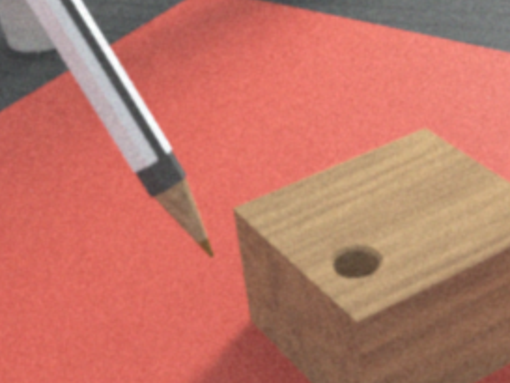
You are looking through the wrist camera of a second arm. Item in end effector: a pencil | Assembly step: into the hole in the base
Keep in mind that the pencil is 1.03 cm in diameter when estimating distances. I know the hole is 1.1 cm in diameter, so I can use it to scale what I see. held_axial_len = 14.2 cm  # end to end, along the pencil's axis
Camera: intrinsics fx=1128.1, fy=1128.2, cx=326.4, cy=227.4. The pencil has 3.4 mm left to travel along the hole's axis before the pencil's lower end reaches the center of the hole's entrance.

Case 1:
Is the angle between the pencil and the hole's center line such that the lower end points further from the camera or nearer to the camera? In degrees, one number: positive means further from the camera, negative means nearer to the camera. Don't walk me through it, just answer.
-22

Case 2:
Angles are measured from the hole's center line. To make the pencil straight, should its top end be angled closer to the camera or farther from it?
It should be angled closer to the camera.

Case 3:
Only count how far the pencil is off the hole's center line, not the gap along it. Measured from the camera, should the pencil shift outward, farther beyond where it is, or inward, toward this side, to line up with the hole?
Inward

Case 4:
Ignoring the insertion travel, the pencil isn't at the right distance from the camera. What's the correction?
Bring it closer to the camera.

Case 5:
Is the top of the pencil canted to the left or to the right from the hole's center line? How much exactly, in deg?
left, 23 degrees

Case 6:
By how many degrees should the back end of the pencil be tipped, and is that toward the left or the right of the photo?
23°, toward the right.

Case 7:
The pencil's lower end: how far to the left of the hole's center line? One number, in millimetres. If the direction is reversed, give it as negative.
+33

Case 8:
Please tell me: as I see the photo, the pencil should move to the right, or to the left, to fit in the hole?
To the right
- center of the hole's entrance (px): (355, 261)
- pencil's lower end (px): (212, 257)
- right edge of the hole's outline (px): (378, 258)
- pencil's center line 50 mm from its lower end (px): (97, 71)
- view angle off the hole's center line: 53 degrees
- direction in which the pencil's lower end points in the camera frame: [0.49, 0.84, 0.23]
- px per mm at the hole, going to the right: 4.3
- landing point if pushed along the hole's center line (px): (214, 268)
